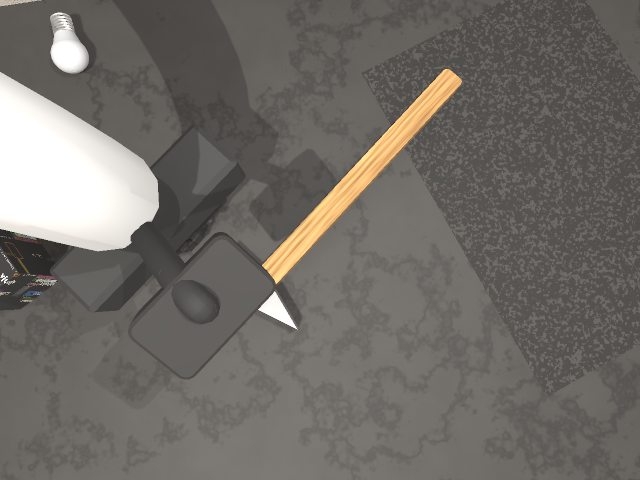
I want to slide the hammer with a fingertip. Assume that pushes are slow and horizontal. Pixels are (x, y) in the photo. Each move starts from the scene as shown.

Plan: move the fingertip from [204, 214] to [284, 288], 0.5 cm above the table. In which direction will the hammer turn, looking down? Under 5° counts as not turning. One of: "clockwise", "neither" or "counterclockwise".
counterclockwise

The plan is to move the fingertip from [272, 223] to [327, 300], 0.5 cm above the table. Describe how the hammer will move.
It slides, and turns clockwise by about 65° (seen from above).

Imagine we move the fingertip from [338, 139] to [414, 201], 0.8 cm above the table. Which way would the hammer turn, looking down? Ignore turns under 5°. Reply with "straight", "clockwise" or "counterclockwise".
clockwise

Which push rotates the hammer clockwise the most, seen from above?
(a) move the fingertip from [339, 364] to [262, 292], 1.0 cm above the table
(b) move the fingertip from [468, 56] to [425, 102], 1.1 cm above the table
(a)

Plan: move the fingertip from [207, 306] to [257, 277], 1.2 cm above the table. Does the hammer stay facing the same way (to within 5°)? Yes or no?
Yes

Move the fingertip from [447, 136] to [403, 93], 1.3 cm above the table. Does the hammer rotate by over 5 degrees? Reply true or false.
true
